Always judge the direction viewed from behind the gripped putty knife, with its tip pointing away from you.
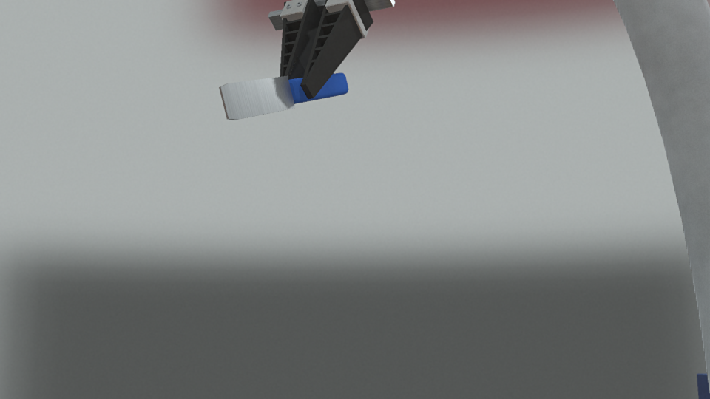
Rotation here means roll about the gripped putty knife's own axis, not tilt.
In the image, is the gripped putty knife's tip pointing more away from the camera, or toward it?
Toward
